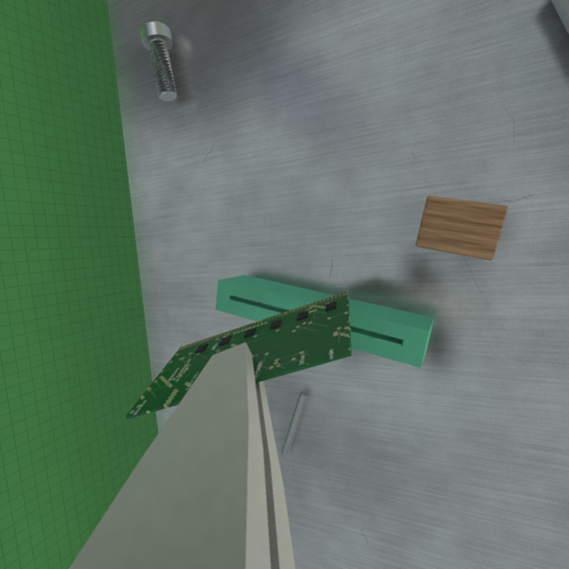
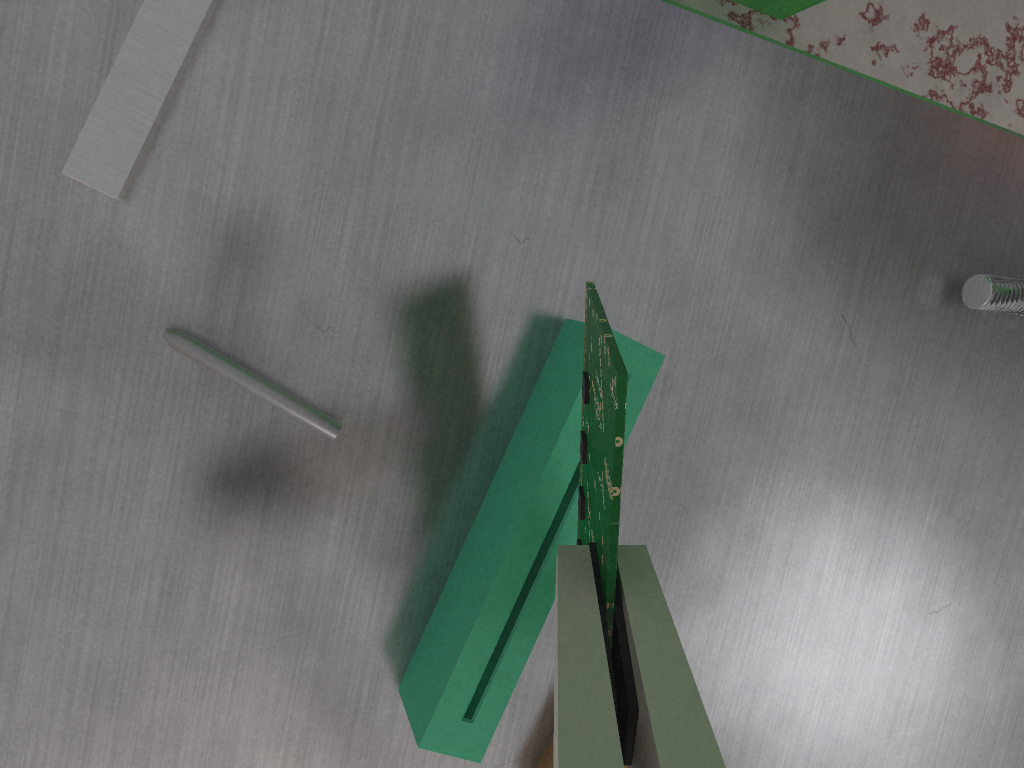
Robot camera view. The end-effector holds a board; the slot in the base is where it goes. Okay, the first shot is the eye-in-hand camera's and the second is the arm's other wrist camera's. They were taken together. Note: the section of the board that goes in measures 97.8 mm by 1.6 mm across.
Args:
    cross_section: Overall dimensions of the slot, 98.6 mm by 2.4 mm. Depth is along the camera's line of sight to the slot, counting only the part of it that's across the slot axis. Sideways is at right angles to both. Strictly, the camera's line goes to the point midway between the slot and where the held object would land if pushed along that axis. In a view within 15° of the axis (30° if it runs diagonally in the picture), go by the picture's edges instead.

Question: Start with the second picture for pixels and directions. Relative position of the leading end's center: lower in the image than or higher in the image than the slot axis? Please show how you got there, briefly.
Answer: Leading end at x=582, y=479, slot at x=546, y=547
Gap along the axis ≈ 12.4 mm
Pushed straight in, it lands at x=563, y=466
Its miss has a component of 79.5 px up in the image
Scale that way ≈ 3.74 px/mm
Offset = 79.5 / 3.74 = 21.3 mm
=> higher
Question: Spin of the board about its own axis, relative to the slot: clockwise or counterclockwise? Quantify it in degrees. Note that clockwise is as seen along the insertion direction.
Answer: counterclockwise, 28 degrees
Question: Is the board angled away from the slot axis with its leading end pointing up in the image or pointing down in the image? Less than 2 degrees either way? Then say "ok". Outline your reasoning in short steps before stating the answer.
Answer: Leading end at x=582, y=479
50 mm back along its center line: x=604, y=610
If it were straight, that would be at x=690, y=552
The difference has a component of 55.5 px down in the image
At about 5.17 px/mm, that's 55.5 / 5.17 = 10.7 mm
Its back end leans asin(10.7 / 50) = 12° that way, so its leading end points up in the image
=> up
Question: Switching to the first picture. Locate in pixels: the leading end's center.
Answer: x=258, y=322
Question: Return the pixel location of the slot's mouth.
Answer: x=306, y=317
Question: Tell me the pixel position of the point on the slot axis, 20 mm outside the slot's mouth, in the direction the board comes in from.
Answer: x=289, y=326
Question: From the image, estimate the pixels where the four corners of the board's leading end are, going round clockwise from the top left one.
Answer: x=184, y=345, x=342, y=292, x=343, y=295, x=185, y=348
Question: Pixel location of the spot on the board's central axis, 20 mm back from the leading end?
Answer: x=249, y=341
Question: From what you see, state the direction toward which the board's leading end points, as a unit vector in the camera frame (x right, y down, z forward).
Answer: [0.14, -0.36, 0.92]
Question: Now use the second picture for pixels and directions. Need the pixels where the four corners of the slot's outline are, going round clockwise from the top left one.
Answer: x=618, y=378, x=626, y=381, x=474, y=714, x=466, y=712
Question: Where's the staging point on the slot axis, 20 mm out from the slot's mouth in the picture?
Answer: x=576, y=577
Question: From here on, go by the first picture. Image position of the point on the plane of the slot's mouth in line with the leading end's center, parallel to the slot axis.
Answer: x=270, y=317
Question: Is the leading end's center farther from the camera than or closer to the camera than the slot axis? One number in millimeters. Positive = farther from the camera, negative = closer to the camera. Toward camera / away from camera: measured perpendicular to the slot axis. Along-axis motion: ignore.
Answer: +20.0
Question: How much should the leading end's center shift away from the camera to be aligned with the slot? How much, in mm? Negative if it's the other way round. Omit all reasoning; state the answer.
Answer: -20.0
